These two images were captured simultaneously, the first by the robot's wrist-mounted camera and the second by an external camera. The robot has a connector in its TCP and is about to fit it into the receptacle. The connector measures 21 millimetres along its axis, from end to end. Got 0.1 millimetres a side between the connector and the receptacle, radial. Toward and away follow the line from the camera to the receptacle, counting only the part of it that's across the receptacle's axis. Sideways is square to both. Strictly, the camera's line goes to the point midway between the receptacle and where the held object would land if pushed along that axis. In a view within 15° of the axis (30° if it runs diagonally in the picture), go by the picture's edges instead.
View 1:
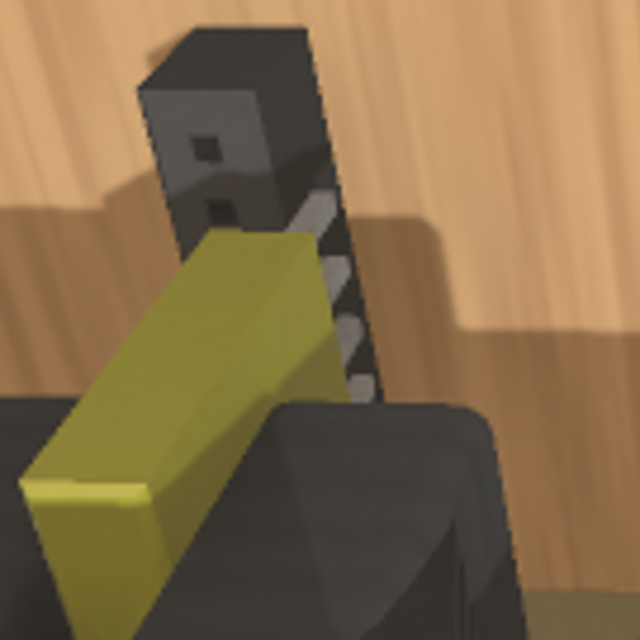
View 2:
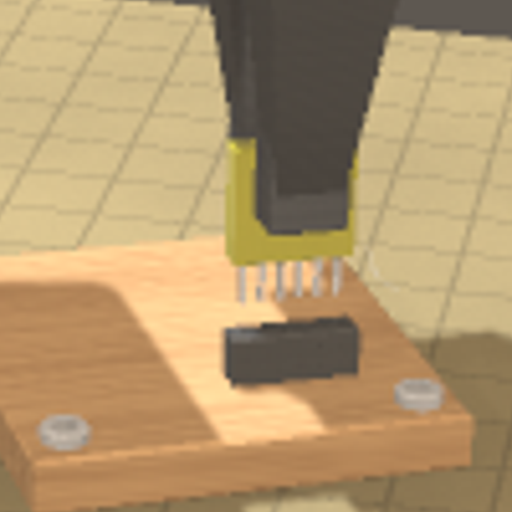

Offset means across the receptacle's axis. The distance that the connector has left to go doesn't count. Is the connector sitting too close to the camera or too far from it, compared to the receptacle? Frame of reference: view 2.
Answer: Too far
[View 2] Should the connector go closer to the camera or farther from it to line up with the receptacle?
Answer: Closer
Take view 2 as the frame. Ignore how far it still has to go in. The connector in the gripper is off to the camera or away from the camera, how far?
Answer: Away from the camera, 5 mm.
